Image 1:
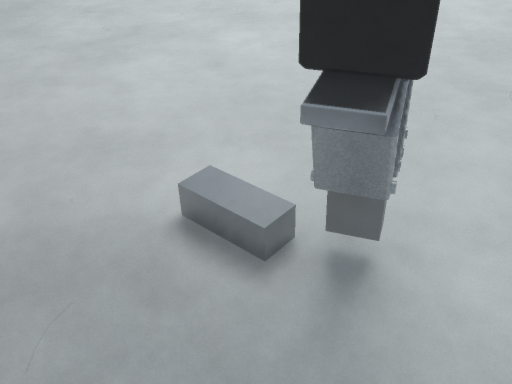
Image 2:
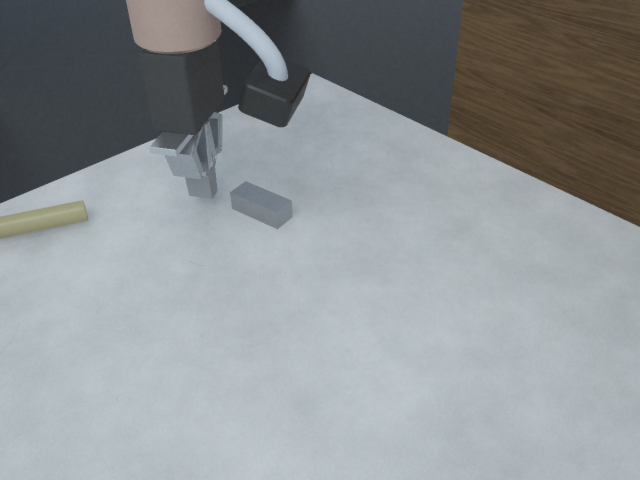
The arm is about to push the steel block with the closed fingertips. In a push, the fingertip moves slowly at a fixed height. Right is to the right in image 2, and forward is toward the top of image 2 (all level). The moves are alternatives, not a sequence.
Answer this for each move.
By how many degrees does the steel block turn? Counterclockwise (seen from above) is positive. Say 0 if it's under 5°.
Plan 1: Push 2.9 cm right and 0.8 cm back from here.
0
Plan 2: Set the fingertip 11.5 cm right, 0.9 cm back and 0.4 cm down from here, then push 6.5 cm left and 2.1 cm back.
-51
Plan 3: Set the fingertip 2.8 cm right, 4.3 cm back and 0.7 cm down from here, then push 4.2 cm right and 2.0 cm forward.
38
